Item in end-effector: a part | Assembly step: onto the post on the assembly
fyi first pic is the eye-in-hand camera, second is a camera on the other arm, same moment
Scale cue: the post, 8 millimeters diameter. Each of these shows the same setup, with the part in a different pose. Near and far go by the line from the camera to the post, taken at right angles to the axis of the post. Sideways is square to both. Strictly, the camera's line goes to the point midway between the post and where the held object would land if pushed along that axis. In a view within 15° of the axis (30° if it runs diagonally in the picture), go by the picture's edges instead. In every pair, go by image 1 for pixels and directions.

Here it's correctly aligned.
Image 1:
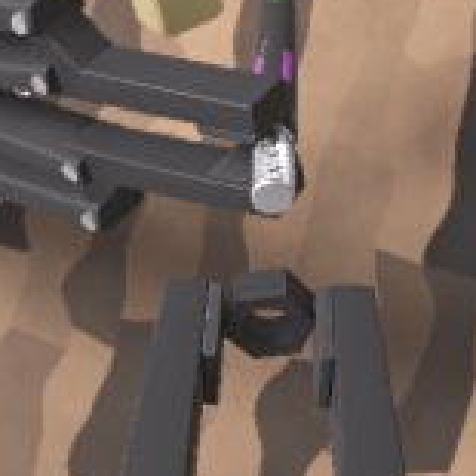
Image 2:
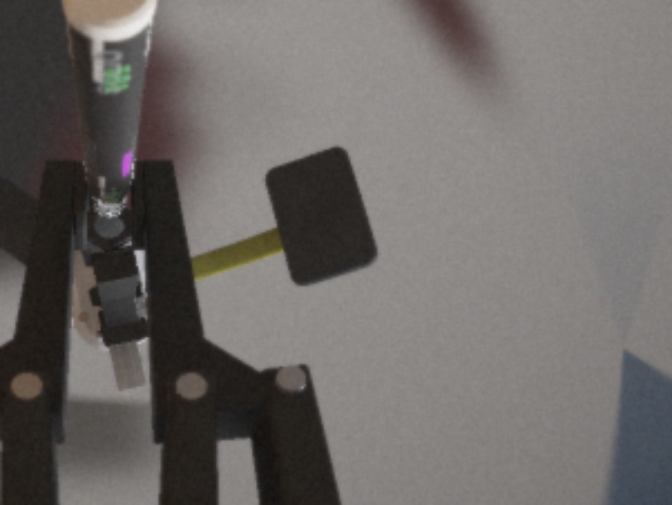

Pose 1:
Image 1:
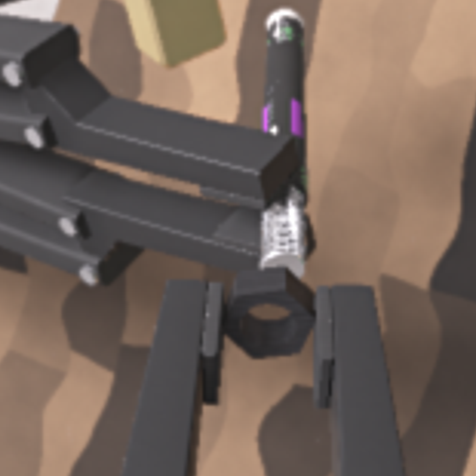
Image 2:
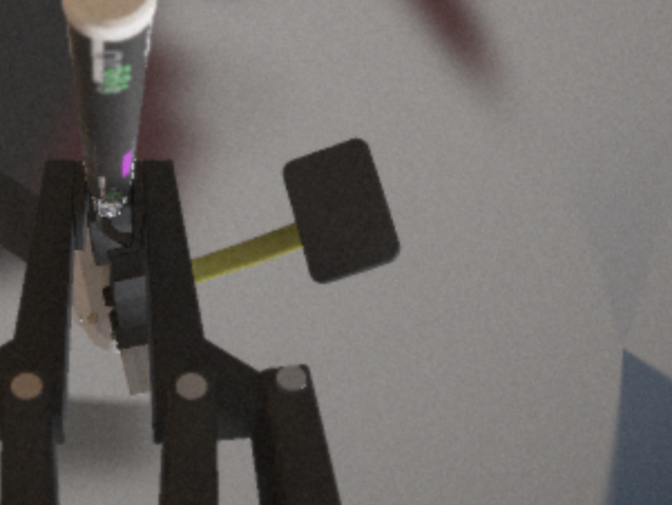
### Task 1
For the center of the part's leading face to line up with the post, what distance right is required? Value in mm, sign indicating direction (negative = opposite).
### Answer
+2

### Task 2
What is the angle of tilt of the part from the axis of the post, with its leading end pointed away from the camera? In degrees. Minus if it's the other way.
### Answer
+6

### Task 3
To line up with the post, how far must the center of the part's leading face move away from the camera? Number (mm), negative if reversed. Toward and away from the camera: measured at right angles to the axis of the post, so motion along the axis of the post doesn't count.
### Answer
+4
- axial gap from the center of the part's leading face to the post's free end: 12 mm

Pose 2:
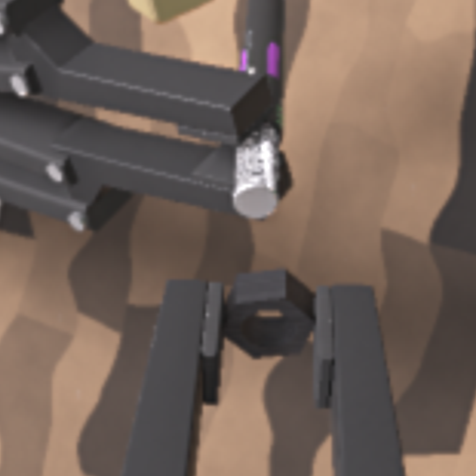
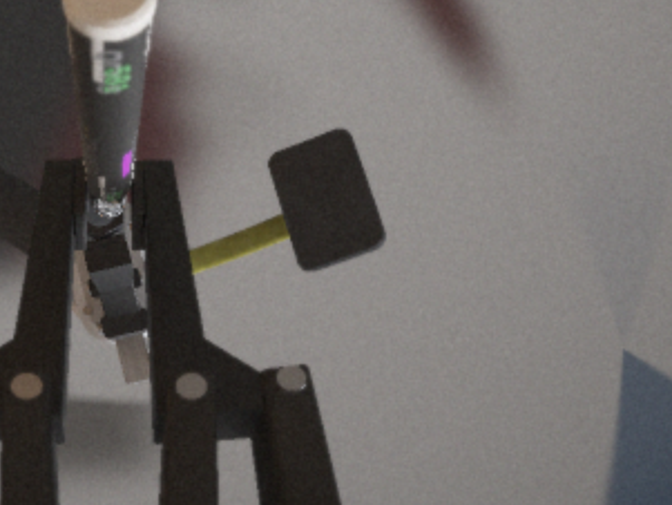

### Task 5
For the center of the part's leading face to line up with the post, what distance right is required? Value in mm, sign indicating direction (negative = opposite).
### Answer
-3

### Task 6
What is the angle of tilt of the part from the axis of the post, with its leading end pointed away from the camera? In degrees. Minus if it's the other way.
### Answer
0

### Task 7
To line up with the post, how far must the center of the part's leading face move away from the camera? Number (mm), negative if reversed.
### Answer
-2
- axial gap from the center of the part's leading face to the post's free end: 22 mm

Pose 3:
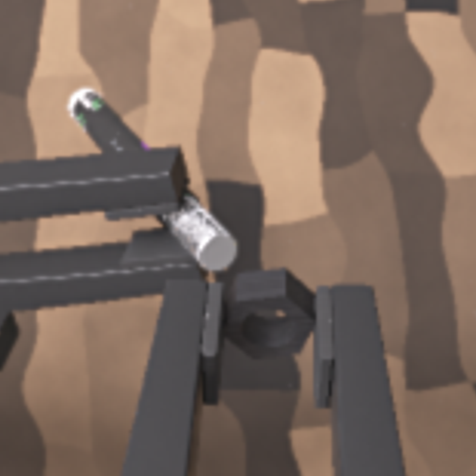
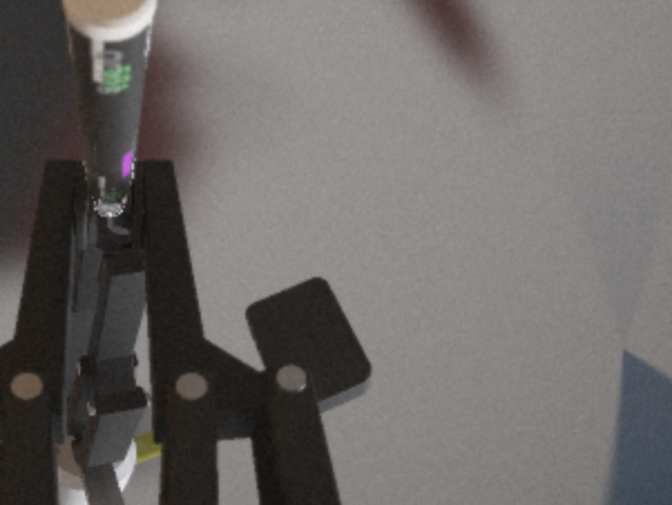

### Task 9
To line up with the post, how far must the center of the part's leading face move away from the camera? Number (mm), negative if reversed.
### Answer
+3
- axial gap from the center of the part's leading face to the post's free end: 24 mm

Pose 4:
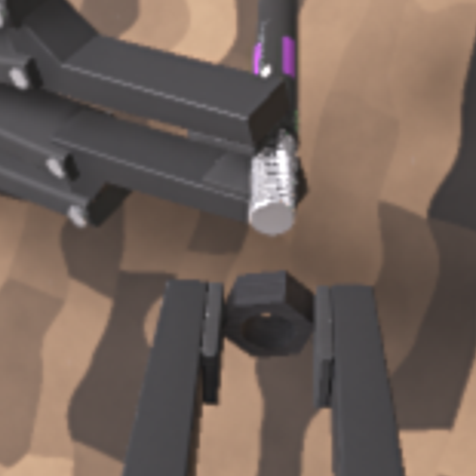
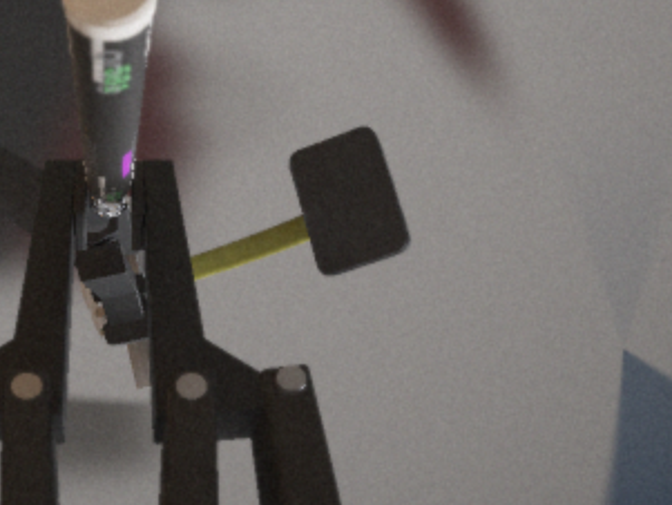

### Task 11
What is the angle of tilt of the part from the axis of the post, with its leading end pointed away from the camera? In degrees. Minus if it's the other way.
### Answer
0

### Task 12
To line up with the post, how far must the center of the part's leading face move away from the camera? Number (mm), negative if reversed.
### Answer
-4
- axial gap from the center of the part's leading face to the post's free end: 14 mm
